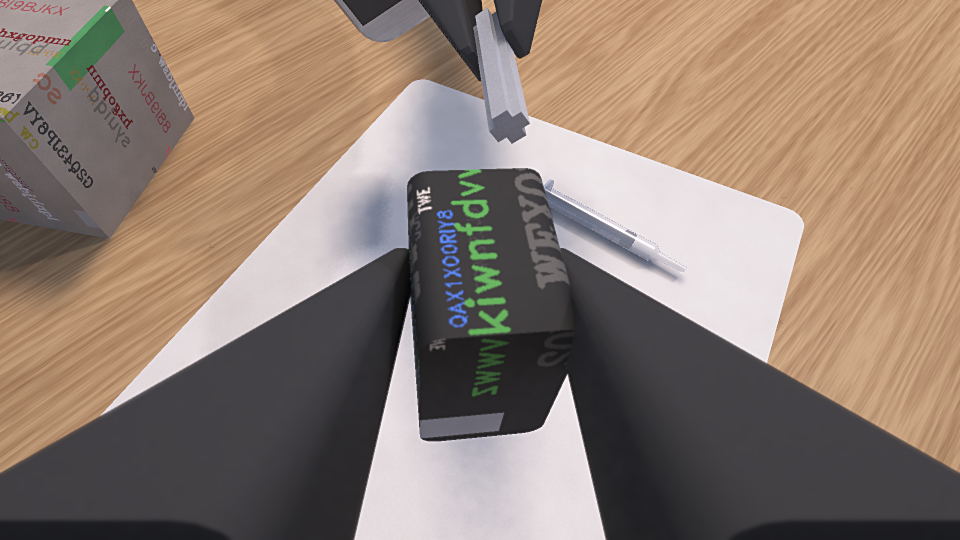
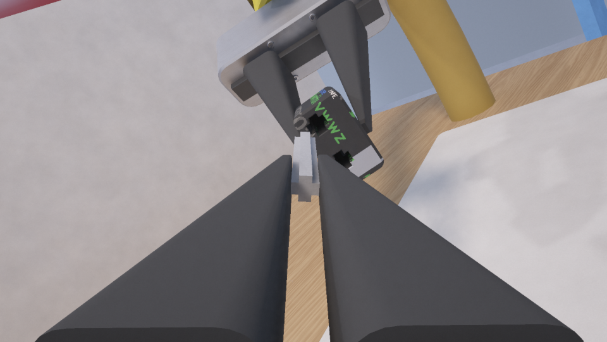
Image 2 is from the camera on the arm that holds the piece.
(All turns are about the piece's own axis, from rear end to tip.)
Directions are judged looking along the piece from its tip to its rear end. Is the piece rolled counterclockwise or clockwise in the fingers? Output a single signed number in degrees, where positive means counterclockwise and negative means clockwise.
3.4
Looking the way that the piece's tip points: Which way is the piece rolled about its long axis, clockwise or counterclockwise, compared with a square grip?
Clockwise
